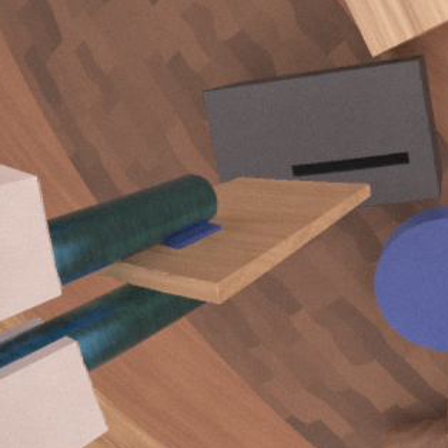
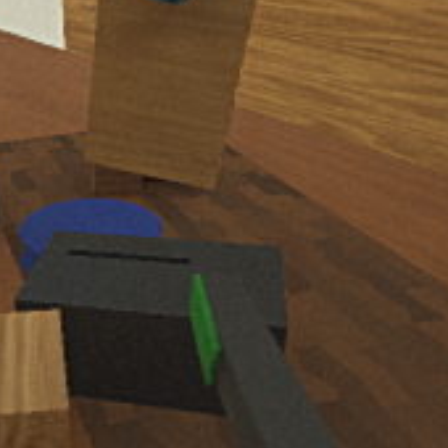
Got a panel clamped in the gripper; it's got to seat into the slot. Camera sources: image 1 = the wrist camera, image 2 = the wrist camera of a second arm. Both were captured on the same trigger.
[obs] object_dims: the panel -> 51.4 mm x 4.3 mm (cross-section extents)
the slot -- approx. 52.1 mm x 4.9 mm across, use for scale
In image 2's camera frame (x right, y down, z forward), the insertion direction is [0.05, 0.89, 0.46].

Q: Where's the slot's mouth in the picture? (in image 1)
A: (348, 165)
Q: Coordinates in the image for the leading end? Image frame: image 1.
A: (302, 186)
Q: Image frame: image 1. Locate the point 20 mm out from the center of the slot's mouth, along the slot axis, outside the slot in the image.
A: (339, 177)
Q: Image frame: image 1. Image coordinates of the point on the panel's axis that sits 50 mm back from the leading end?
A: (230, 220)
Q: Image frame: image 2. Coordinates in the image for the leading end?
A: (148, 173)
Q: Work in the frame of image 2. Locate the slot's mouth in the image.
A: (126, 256)
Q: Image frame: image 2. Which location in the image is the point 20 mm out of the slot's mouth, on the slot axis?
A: (126, 212)
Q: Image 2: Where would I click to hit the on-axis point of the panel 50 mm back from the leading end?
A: (168, 44)
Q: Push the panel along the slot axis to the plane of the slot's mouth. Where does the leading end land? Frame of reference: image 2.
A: (147, 261)
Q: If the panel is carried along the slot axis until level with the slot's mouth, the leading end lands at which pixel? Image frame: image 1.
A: (327, 161)
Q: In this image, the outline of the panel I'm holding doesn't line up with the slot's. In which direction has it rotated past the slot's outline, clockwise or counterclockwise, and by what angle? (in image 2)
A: Clockwise, 6.6°.
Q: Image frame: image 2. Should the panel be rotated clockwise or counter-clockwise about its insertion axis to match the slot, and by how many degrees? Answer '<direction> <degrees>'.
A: counter-clockwise 6.6
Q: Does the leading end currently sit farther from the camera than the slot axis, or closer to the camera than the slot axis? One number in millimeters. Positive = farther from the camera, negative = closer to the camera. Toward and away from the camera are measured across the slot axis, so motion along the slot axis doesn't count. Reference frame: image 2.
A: -4.2
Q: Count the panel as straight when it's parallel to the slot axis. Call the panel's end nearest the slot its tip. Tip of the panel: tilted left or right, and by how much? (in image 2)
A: Left by 6.5°
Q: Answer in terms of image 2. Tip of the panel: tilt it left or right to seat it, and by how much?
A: Right by 6.5°
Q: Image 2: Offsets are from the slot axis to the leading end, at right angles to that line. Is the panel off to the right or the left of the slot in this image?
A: The right
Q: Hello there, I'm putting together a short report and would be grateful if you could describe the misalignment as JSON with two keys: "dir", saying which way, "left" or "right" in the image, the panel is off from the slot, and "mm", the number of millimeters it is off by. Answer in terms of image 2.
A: {"dir": "right", "mm": 8.7}
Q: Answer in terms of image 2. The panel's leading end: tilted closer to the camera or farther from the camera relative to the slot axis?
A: Farther
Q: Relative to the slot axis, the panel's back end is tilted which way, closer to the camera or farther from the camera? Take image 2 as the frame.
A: Closer
